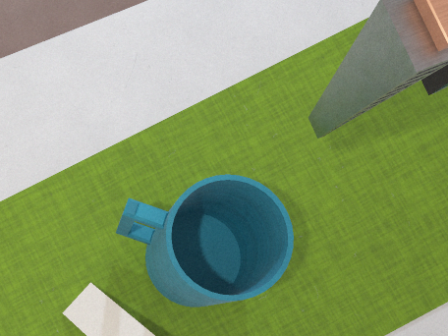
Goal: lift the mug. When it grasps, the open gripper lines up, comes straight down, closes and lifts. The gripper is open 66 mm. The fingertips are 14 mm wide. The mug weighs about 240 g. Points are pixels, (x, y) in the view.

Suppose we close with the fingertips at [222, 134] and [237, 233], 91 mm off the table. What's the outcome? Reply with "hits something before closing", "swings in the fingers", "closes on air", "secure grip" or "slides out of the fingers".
secure grip
